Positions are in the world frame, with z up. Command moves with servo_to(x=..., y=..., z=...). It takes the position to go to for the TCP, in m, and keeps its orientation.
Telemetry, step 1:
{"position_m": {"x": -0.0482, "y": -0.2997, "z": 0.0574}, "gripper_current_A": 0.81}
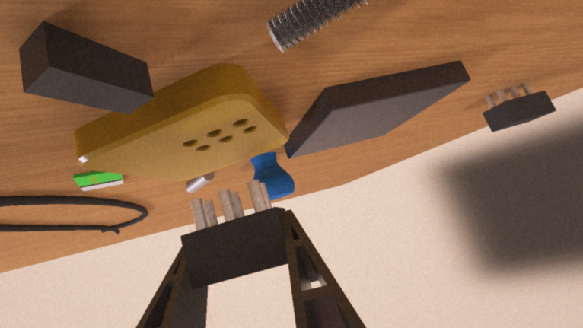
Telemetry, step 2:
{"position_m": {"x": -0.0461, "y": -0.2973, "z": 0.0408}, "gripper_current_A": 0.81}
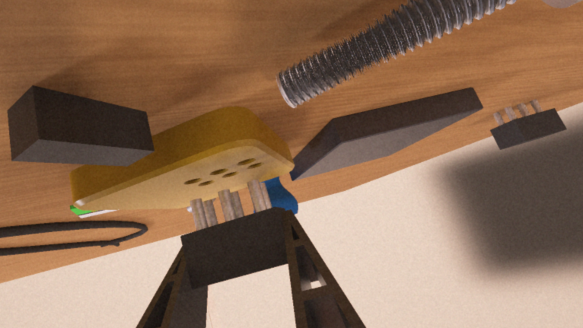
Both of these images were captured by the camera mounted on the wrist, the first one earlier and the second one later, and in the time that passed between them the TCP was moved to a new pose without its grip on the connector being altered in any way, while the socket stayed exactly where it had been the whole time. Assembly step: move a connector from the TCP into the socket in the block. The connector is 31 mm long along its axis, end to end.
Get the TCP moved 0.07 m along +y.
servo_to(x=-0.0461, y=-0.2273, z=0.0408)
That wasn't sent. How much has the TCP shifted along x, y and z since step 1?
{"x": 0.0021, "y": 0.0024, "z": -0.0166}
